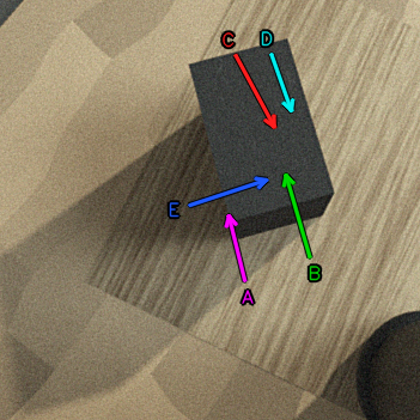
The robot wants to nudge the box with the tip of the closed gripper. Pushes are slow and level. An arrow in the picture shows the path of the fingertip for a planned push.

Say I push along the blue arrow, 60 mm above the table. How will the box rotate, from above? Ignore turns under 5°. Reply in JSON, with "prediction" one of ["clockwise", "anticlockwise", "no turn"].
{"prediction": "anticlockwise"}
